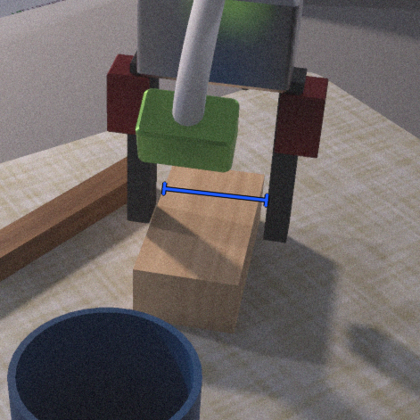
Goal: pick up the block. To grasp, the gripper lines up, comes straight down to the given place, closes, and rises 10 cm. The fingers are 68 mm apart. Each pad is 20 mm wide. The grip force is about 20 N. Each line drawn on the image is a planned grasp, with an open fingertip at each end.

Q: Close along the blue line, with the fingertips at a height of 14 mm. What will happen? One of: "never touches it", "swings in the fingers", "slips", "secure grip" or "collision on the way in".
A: secure grip
